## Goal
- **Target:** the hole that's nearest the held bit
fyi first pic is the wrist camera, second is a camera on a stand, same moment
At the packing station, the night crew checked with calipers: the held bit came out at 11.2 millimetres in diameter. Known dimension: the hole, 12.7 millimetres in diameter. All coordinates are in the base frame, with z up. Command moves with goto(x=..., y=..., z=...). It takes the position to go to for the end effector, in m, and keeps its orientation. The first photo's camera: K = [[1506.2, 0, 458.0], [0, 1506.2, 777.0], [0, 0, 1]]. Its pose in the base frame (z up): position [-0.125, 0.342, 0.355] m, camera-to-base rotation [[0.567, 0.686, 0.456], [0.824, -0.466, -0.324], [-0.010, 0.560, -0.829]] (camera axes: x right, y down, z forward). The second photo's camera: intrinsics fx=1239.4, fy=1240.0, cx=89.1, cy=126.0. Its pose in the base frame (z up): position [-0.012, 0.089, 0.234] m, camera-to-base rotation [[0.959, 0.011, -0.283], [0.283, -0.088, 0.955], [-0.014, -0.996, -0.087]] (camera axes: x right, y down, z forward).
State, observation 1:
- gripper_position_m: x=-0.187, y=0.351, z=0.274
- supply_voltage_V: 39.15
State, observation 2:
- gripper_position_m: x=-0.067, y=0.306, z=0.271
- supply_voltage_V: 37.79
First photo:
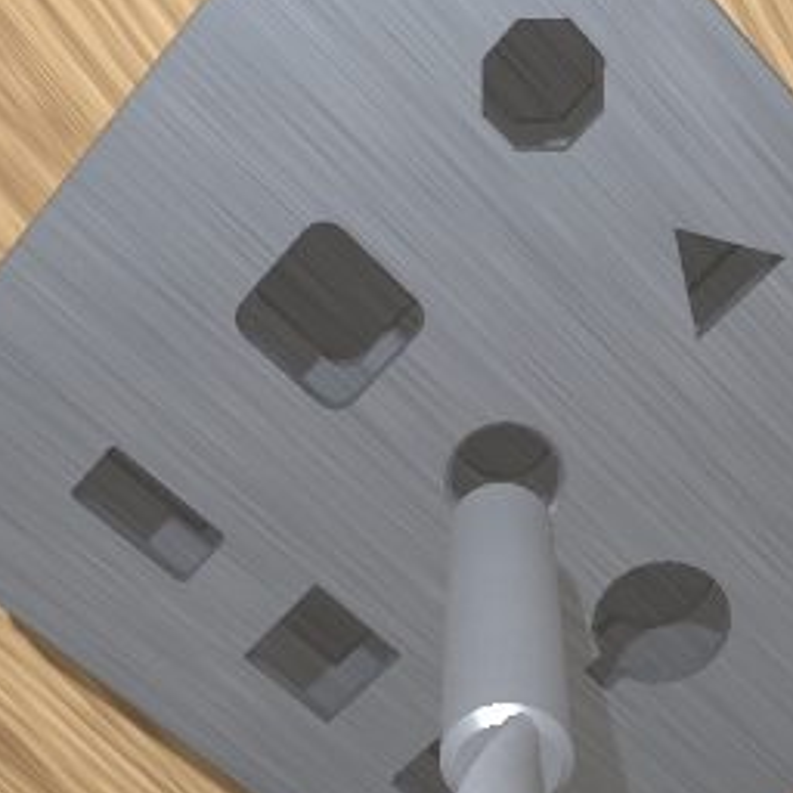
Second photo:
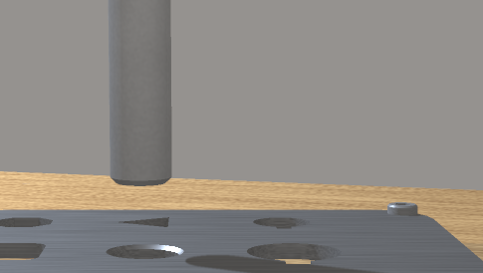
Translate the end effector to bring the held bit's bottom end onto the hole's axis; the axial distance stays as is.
goto(x=-0.067, y=0.307, z=0.271)

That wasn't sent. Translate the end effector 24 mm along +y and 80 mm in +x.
goto(x=0.013, y=0.330, z=0.271)

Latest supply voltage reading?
37.79 V
